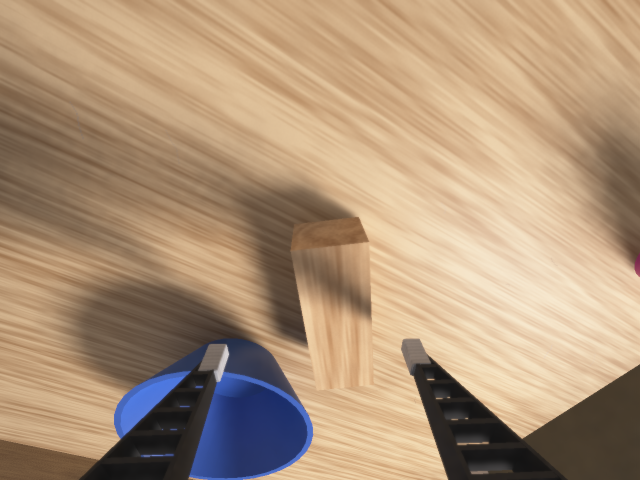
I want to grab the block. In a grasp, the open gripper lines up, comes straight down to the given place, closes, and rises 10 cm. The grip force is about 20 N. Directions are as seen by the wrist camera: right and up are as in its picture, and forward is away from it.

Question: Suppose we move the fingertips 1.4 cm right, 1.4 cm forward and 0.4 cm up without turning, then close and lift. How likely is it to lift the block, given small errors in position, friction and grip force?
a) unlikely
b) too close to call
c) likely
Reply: c
